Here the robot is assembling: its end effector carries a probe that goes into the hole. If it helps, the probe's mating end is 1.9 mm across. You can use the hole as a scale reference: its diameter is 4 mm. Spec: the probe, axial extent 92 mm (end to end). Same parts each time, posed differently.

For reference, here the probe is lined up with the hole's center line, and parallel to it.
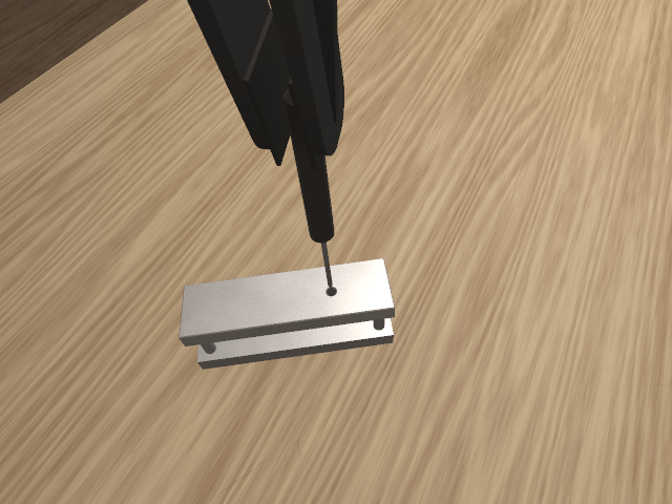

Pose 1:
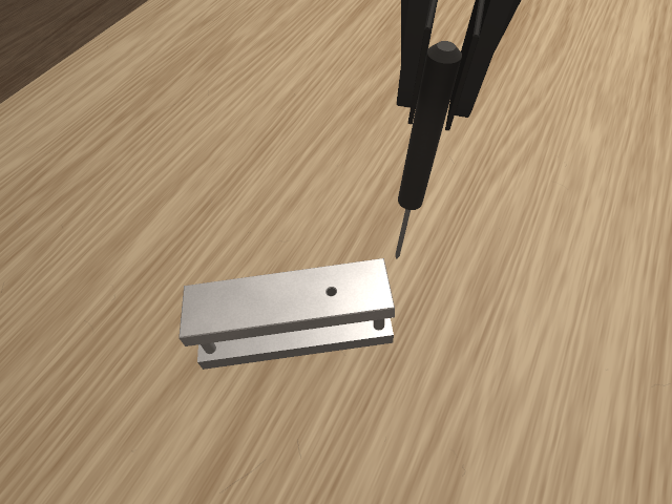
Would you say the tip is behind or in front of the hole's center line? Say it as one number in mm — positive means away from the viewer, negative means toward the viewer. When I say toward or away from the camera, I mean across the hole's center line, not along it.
9.9
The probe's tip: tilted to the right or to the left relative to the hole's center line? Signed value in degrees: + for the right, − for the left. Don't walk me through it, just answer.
-6
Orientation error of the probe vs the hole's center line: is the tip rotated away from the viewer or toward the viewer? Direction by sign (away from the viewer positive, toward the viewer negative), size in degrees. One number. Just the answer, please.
1
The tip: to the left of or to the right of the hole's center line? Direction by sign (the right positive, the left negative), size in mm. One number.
27.0

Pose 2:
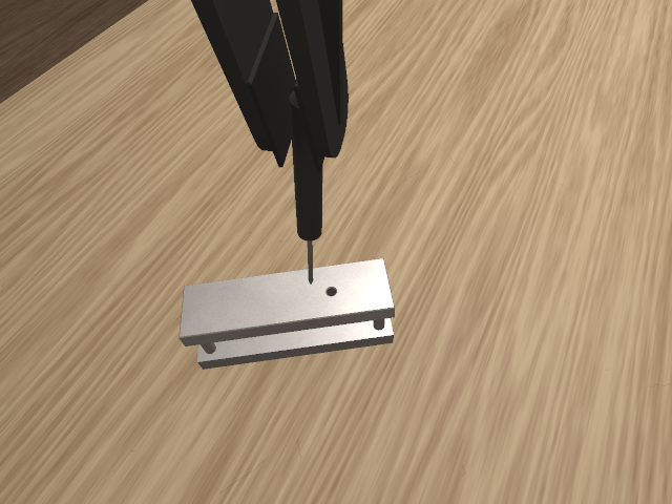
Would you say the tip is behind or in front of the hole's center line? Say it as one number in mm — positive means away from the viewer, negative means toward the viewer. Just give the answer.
4.3
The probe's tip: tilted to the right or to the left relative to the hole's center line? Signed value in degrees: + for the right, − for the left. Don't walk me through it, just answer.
-6
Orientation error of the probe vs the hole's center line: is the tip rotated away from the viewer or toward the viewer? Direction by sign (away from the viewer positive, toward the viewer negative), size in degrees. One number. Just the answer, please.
3
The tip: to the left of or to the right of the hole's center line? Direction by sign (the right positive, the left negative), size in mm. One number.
-7.6

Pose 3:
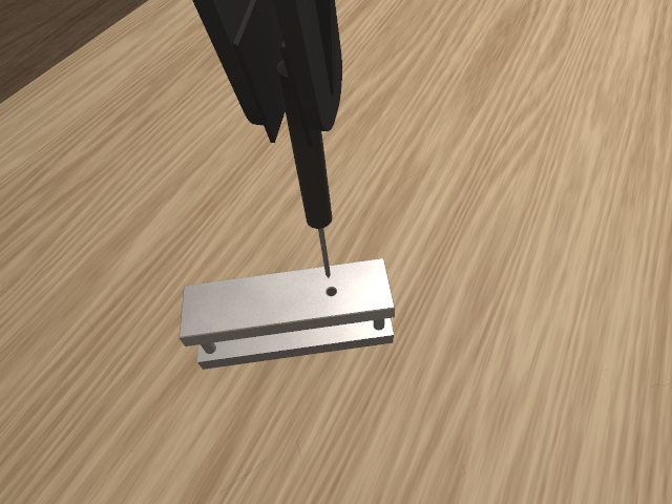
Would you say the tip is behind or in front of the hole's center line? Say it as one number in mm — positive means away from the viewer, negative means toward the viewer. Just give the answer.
-0.4
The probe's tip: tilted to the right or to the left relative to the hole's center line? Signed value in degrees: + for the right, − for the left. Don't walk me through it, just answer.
0
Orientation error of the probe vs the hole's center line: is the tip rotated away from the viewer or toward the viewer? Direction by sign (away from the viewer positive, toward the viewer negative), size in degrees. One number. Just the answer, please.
0
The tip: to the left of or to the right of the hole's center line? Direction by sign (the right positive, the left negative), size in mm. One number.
-0.2

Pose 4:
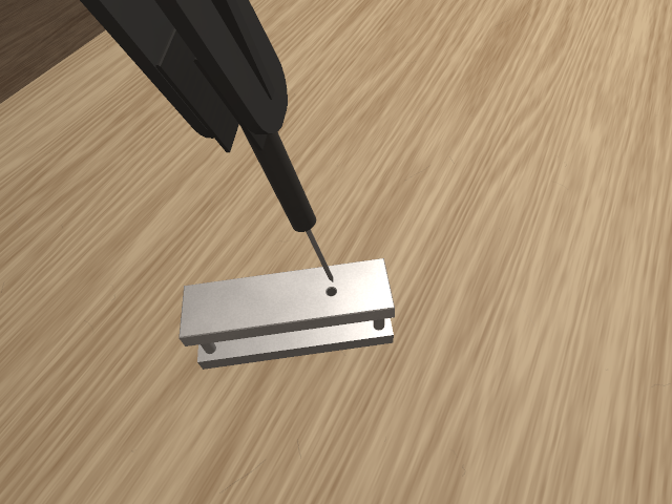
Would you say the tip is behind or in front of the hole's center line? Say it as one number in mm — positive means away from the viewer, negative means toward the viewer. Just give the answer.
-0.2
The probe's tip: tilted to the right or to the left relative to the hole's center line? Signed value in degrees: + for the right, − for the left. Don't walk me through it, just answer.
11
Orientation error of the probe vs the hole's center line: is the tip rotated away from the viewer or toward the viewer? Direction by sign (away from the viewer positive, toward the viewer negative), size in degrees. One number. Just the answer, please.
-4
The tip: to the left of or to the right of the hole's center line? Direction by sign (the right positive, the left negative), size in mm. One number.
1.2

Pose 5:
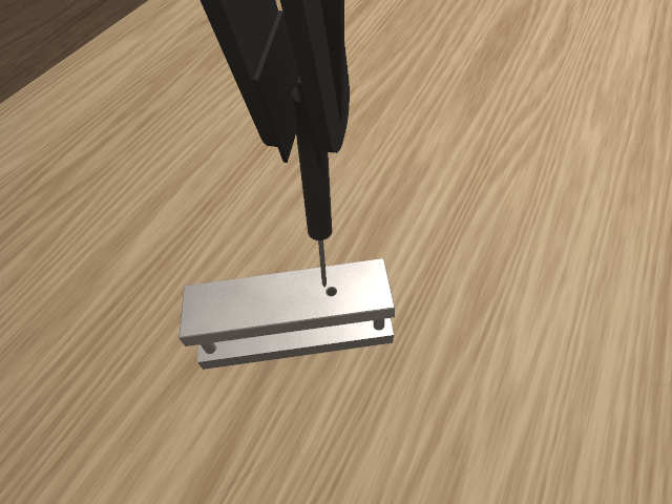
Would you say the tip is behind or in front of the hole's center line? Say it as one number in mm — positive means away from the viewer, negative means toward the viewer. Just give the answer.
2.3
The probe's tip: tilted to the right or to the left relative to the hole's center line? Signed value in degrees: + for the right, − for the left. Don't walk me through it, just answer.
-3
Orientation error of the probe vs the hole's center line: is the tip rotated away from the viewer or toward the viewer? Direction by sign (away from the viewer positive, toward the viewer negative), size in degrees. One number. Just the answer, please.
-1
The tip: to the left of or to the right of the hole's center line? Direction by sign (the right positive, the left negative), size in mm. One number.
-2.4

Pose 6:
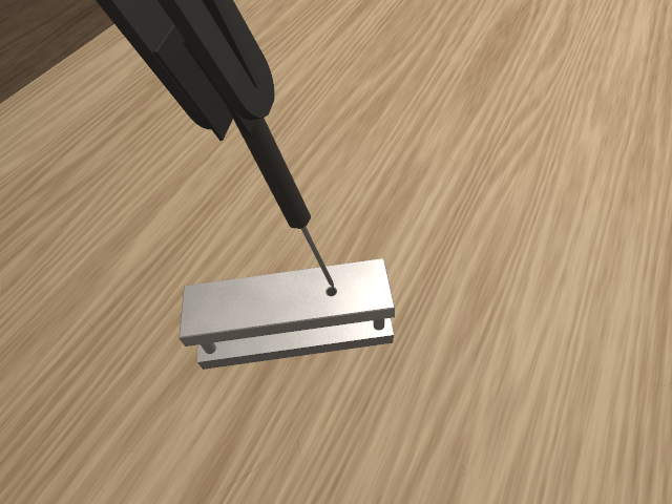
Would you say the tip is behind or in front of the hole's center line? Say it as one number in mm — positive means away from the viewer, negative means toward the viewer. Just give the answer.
0.1
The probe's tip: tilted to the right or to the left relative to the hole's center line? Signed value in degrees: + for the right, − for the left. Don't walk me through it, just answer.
14
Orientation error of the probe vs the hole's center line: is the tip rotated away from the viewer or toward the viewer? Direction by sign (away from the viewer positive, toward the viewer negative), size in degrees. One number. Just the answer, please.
-16
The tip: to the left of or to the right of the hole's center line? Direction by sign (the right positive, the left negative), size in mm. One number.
1.2

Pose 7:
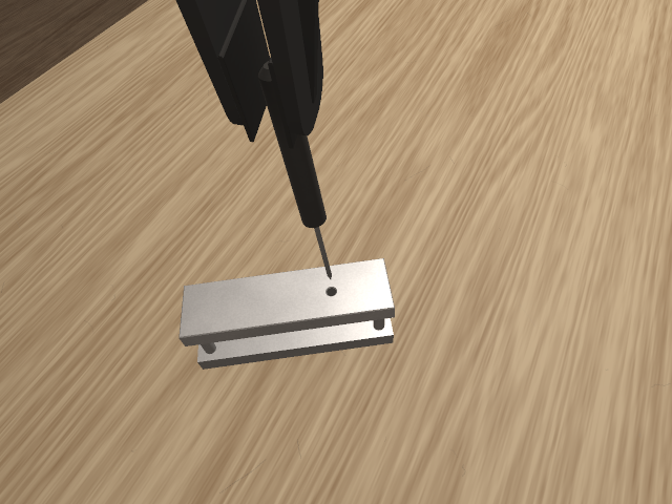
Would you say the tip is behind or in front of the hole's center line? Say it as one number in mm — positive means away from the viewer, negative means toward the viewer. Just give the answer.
2.4
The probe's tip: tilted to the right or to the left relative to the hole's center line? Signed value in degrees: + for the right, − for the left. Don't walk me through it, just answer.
4
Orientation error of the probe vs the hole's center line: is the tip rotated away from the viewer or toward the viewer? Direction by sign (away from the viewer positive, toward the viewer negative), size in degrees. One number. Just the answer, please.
-4
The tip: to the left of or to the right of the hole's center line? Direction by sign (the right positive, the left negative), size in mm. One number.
0.5
